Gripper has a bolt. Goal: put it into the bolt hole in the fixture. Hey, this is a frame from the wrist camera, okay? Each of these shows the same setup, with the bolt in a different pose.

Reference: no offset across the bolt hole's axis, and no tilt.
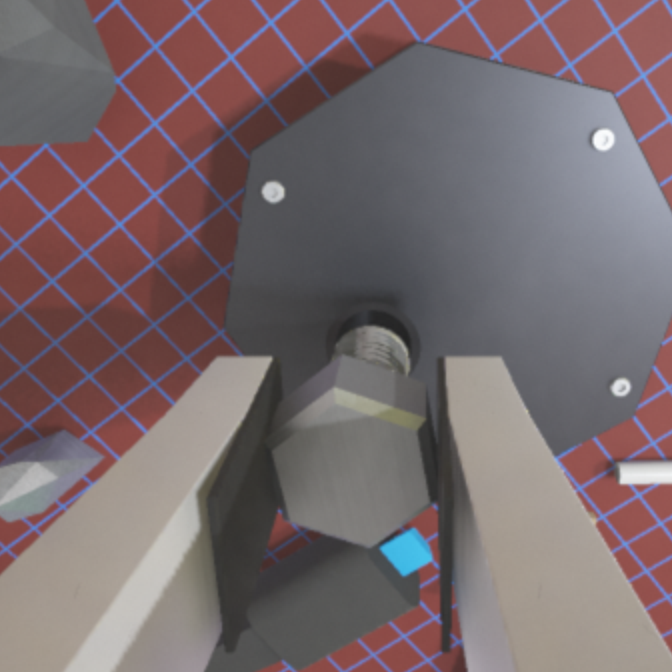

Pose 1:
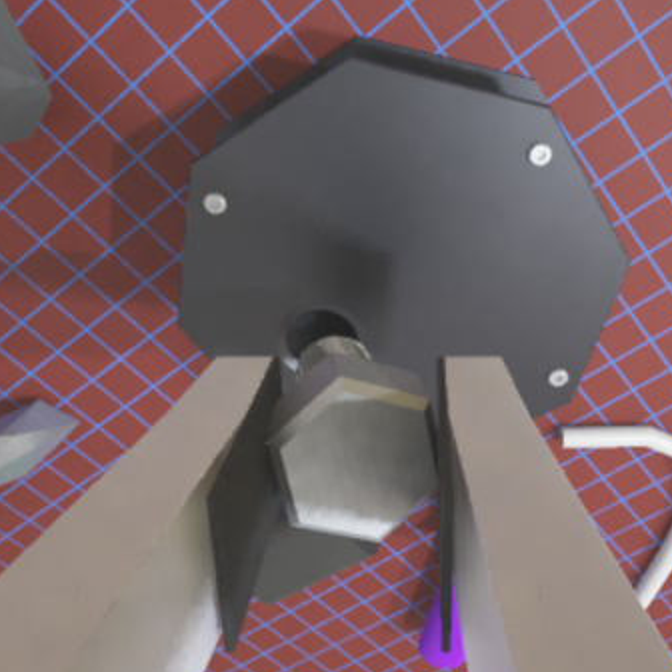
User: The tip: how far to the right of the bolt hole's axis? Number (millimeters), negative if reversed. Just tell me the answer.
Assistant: 3.7

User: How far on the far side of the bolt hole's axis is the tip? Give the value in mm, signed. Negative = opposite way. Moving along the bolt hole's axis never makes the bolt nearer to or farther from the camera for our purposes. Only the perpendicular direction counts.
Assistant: -3.2

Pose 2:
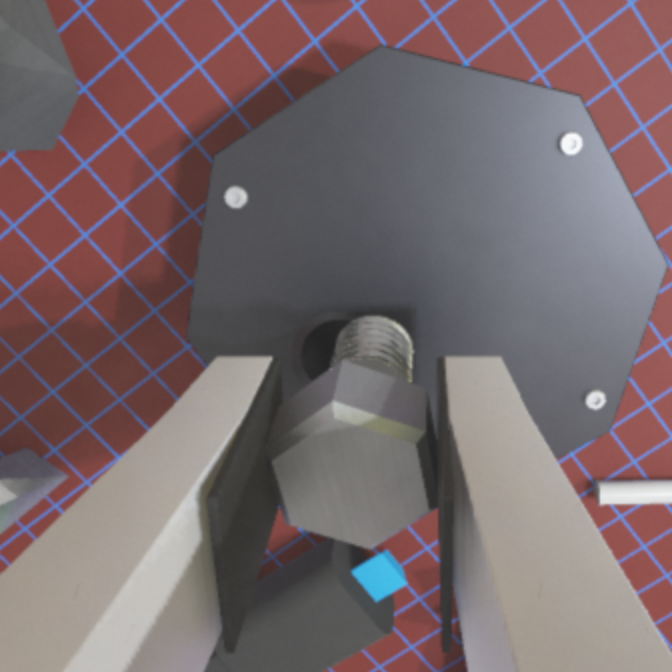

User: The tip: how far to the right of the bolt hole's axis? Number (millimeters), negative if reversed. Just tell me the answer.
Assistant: 6.4

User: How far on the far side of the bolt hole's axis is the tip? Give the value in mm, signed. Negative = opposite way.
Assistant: -4.7

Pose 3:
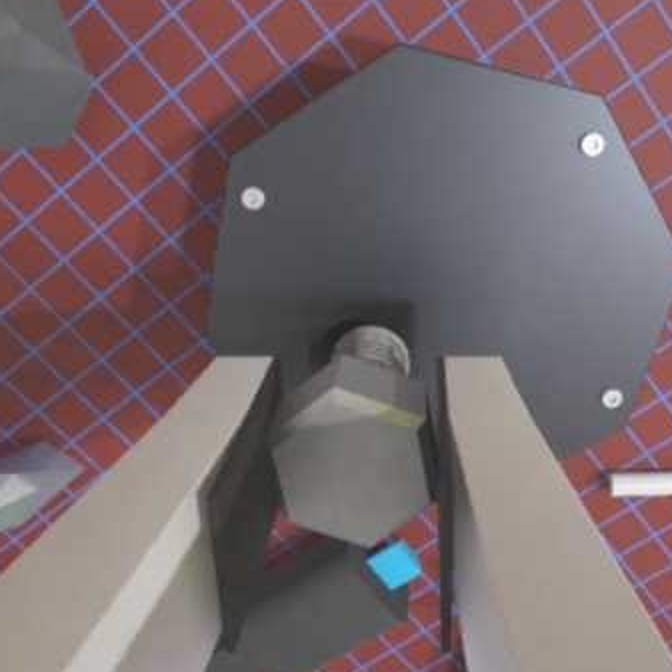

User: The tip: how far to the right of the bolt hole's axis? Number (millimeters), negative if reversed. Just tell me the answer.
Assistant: 2.9

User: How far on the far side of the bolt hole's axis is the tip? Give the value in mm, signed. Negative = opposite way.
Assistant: -0.9

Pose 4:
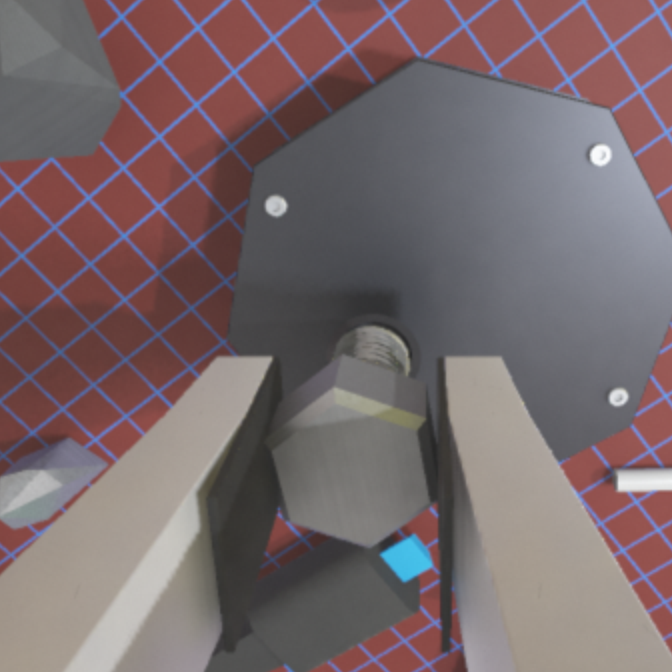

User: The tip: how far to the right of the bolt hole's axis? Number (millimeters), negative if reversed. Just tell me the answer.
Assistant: -0.6

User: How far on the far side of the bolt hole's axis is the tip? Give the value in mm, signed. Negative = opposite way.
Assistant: -3.0

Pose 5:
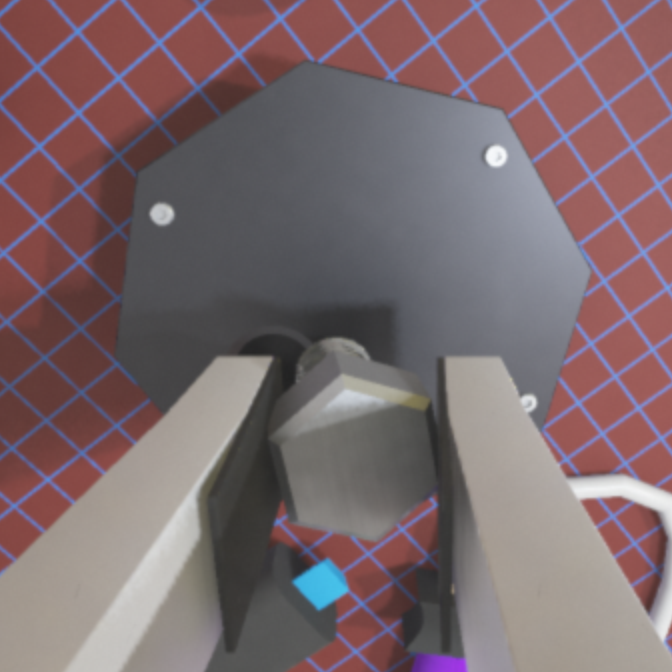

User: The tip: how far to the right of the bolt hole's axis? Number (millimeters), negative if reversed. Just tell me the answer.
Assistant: 12.1

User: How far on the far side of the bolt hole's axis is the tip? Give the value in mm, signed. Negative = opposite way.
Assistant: -2.9

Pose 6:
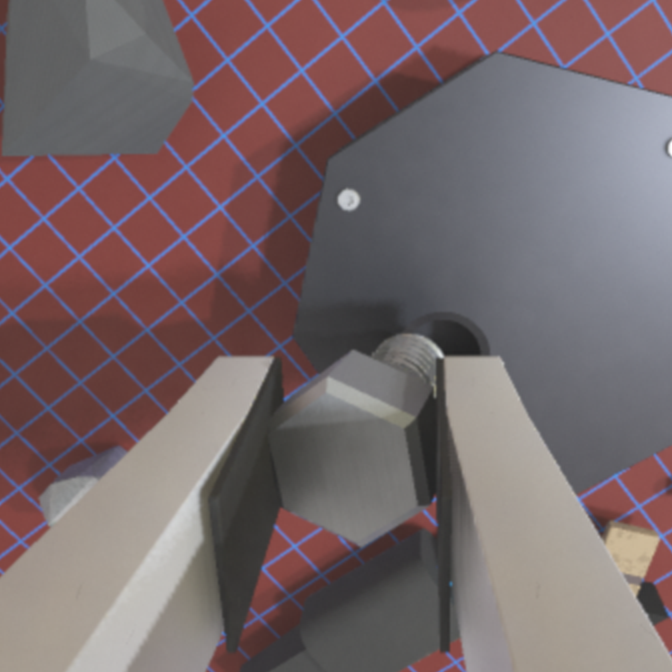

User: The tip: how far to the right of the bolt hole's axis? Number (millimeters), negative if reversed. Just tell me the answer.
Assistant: -6.6

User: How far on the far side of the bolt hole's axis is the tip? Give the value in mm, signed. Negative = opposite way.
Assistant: 0.2

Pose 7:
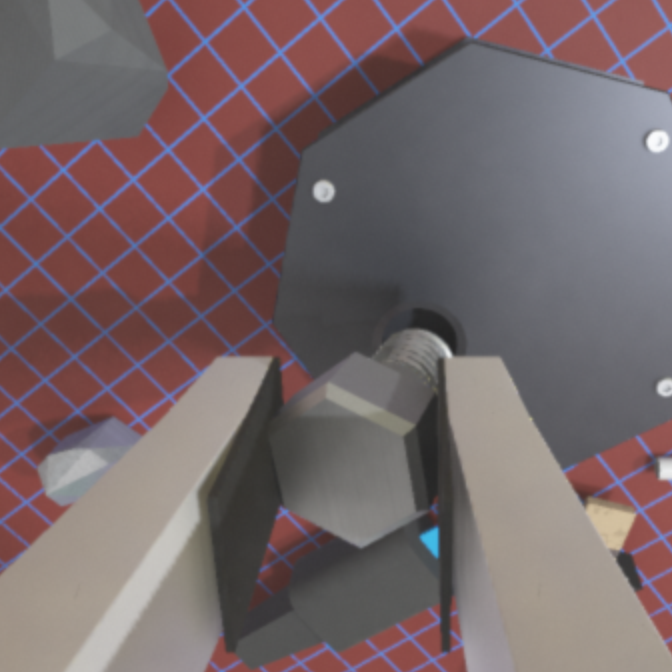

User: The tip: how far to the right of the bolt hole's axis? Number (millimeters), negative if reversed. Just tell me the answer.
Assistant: 0.0

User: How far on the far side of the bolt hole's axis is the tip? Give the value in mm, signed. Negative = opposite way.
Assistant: 0.0
